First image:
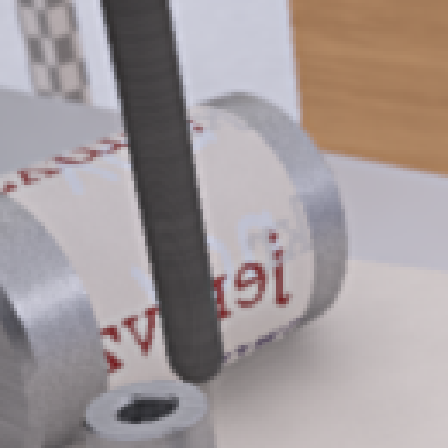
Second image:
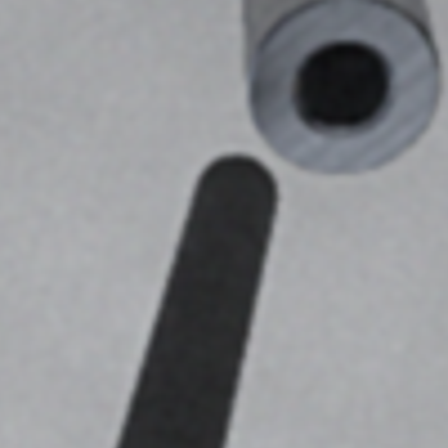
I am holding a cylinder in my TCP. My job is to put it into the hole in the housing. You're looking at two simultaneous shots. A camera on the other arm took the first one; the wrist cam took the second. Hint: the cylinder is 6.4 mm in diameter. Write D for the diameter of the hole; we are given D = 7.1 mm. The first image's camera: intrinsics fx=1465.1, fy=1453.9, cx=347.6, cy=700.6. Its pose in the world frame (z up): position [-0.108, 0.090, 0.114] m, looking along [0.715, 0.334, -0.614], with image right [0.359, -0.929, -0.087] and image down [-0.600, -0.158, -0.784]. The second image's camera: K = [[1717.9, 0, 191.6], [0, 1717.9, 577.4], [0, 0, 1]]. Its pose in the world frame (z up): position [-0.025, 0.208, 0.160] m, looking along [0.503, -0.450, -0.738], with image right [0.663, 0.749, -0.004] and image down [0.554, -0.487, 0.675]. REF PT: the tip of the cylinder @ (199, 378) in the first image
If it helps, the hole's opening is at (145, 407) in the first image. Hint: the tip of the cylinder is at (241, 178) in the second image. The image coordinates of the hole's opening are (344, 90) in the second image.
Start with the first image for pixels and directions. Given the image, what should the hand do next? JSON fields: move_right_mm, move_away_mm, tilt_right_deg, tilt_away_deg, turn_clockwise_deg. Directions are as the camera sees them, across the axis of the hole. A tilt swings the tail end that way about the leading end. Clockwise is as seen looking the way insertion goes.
{"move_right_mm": -6.8, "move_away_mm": 6.2, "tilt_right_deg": 1, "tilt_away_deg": 8, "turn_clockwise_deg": 0}
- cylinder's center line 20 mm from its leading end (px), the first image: (171, 215)
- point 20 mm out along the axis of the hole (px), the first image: (113, 242)
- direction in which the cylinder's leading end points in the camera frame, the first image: [0.07, 0.69, 0.72]
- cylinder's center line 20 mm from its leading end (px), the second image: (206, 311)
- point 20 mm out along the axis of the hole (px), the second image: (362, 226)
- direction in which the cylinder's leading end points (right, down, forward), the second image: [0.14, -0.63, 0.77]
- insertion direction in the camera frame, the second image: [0.00, -0.67, 0.74]
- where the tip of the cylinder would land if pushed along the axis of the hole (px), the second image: (240, 144)
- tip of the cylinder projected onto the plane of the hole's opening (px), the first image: (206, 421)

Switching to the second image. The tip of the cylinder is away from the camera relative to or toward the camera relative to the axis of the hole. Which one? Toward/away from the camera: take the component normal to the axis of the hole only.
away

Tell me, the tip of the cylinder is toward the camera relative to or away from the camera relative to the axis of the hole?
away
